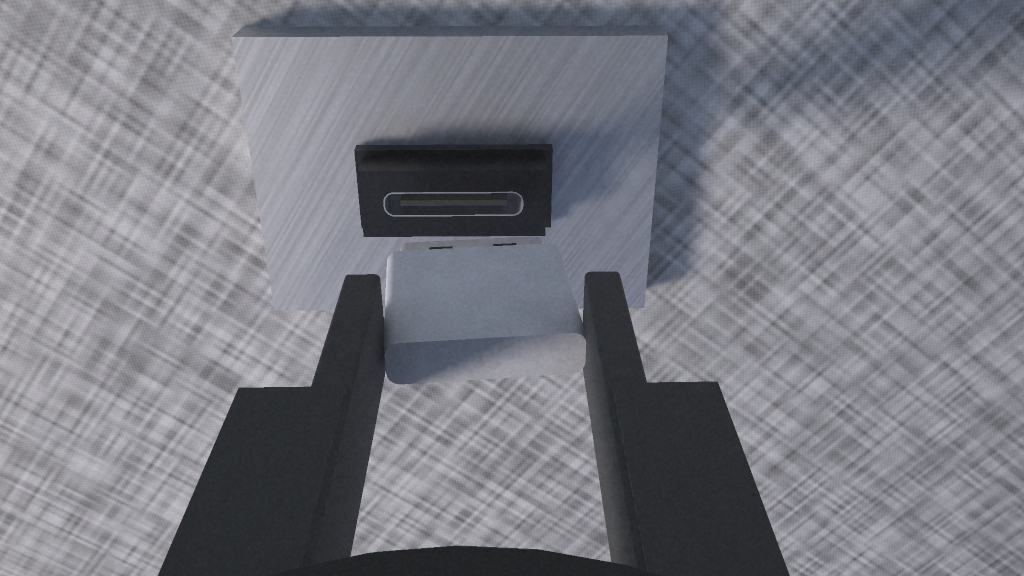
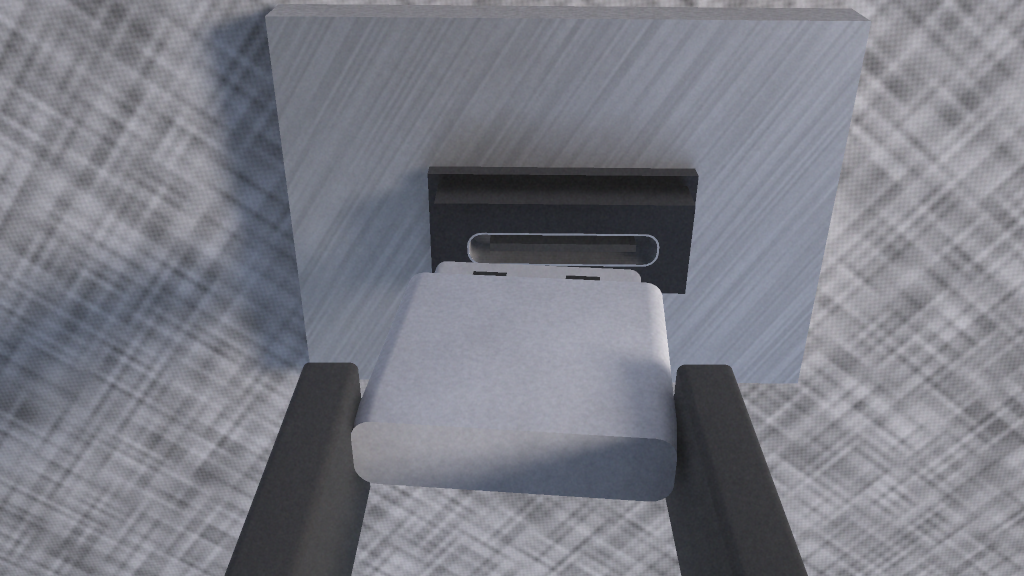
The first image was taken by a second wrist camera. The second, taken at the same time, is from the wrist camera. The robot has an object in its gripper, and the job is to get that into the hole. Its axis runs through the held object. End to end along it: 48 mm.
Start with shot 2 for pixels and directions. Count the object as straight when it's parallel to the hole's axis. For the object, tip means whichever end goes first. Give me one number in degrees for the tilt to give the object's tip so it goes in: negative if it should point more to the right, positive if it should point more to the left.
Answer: +5°
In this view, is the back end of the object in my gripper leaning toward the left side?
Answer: Yes
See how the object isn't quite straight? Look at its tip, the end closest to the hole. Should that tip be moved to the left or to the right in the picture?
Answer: Left
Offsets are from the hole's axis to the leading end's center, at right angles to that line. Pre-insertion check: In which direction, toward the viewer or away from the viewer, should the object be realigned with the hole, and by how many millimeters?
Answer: Away from the viewer, 4 mm
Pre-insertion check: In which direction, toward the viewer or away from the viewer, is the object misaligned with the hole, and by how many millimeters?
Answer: Toward the viewer, 4 mm
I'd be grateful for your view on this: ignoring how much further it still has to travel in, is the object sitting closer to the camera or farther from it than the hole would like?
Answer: closer
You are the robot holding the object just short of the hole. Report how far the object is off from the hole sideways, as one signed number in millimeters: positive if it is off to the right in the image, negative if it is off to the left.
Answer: -5 mm
